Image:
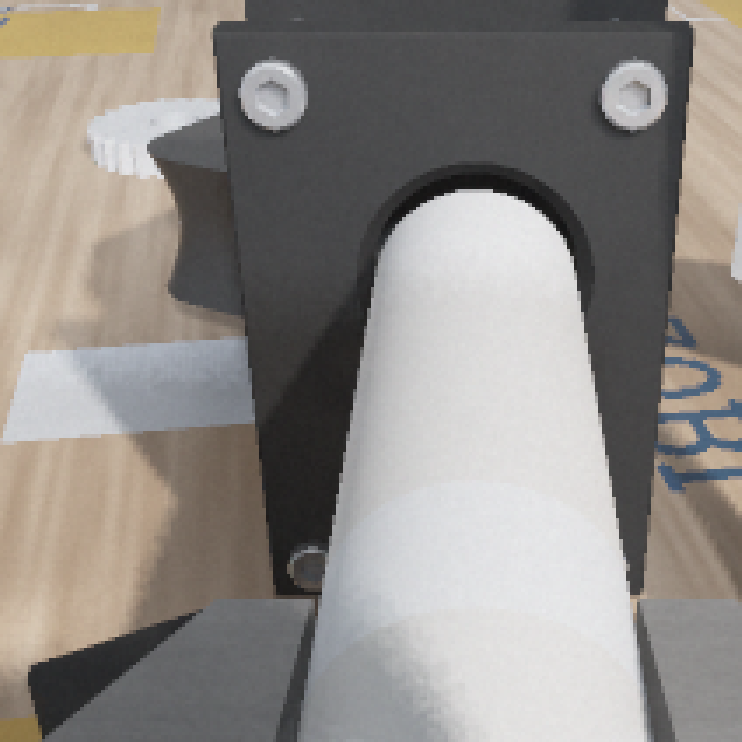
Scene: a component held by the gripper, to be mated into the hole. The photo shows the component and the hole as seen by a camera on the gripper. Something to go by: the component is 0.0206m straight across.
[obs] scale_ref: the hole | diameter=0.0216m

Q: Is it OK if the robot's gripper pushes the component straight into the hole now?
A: Yes. It's lined up and straight, so slide it straight in.

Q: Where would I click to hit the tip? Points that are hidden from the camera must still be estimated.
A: (475, 281)

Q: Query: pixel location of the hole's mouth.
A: (475, 280)

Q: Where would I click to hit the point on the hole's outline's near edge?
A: (475, 178)

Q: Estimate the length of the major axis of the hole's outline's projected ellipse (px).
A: 207

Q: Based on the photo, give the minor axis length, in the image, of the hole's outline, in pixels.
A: 195

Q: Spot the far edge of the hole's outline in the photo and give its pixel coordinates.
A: (475, 374)

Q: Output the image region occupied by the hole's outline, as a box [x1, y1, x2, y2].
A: [372, 178, 579, 373]

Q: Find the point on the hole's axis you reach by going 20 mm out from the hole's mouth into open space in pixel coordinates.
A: (475, 366)

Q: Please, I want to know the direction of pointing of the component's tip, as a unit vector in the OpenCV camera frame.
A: [0.00, -0.57, 0.82]

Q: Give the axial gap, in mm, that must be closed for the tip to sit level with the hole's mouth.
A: 0 mm

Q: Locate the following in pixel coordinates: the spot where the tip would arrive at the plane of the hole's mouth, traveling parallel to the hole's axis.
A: (475, 280)
